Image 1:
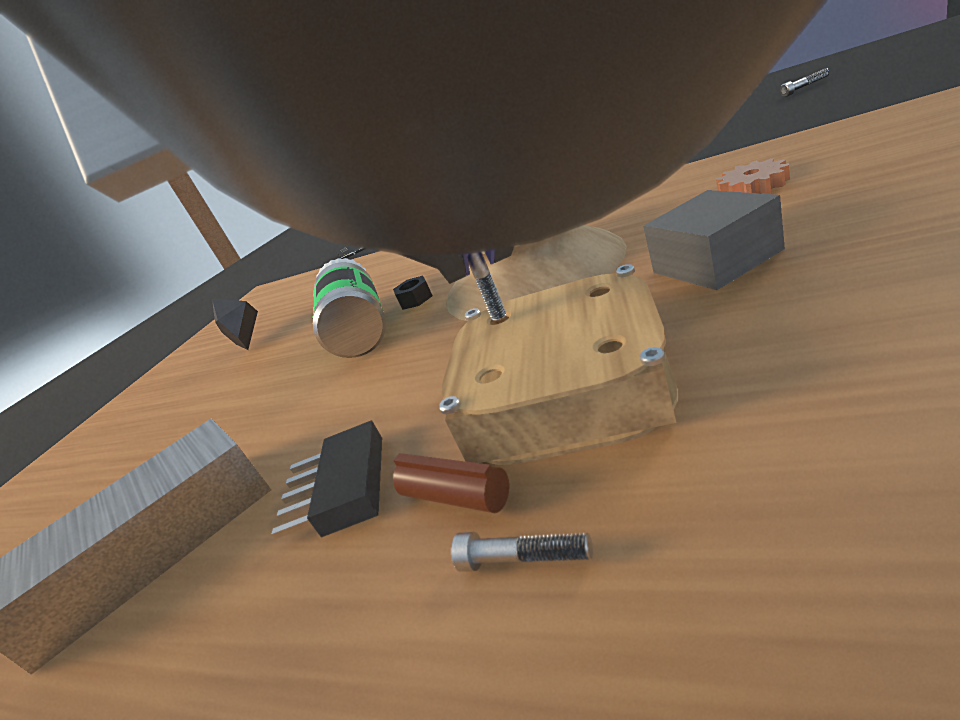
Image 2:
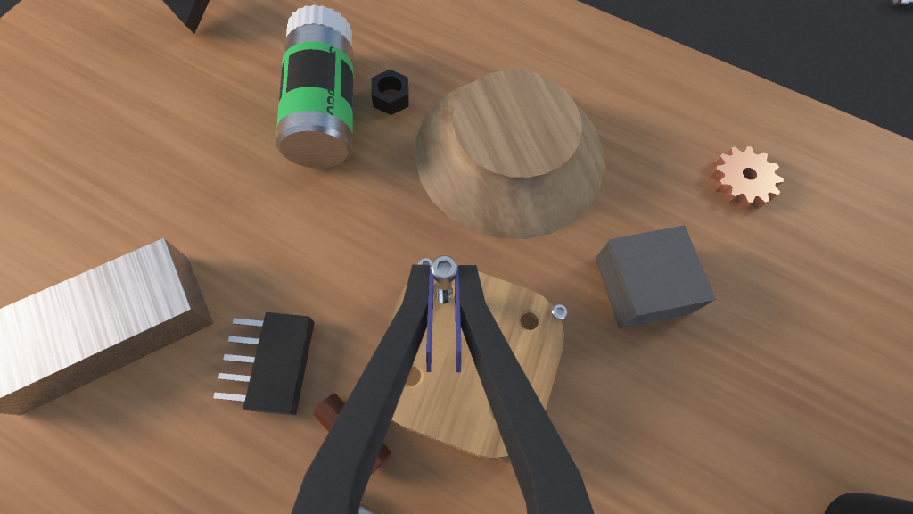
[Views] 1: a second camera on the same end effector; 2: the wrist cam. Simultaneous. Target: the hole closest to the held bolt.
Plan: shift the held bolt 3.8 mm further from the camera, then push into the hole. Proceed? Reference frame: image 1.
Yes. It's already straight, so go ahead.
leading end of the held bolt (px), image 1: (499, 316)
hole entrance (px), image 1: (498, 317)
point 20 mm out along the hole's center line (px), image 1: (480, 270)
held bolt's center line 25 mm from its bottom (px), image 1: (473, 254)
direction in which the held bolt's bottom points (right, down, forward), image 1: [0.37, 0.81, 0.45]
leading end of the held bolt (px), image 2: (444, 297)
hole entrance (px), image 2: (444, 290)
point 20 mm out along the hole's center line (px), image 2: (445, 273)
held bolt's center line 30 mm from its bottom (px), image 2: (444, 270)
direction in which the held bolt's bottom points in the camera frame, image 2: [-0.01, 0.39, 0.92]
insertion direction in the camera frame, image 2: [-0.03, 0.37, 0.93]
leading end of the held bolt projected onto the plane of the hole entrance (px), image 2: (444, 299)
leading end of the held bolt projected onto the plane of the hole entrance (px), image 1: (501, 321)
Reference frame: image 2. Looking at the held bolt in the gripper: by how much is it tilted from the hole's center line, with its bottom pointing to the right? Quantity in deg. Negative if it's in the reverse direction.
+1
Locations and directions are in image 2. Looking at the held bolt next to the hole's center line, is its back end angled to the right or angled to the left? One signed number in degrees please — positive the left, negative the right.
+1
